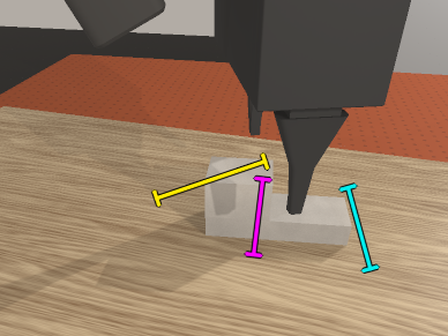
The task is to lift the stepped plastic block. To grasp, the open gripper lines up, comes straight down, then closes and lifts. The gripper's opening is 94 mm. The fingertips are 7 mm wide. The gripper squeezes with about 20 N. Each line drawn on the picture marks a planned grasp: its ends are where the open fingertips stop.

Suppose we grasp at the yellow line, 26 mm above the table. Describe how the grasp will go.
It slips out as the fingers close.
